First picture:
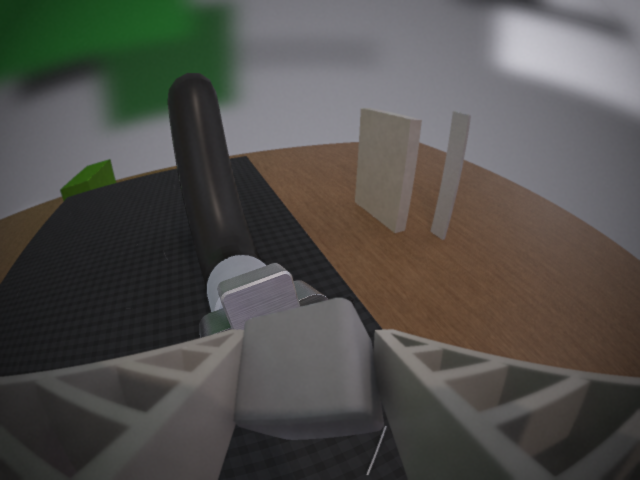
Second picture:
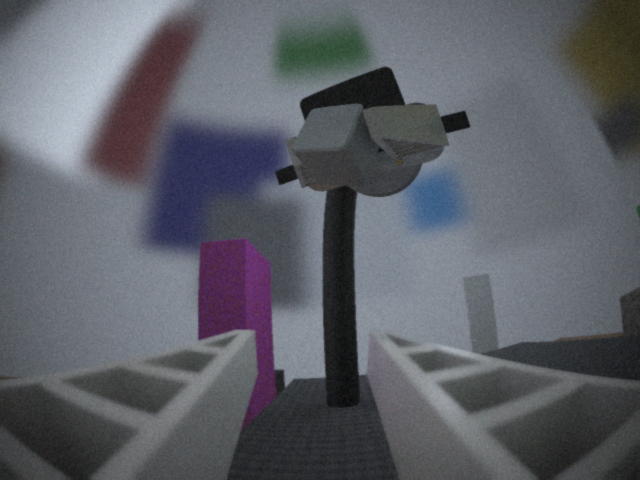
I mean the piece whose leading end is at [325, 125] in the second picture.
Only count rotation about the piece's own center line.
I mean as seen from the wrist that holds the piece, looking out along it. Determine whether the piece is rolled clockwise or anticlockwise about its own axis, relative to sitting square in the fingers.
anticlockwise
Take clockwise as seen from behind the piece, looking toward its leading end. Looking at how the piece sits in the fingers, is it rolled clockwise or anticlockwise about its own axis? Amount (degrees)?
22° anticlockwise
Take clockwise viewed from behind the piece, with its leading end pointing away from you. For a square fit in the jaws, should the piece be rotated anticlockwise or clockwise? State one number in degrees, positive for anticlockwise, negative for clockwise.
-22
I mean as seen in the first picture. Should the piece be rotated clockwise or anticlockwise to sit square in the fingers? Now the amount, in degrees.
22° clockwise
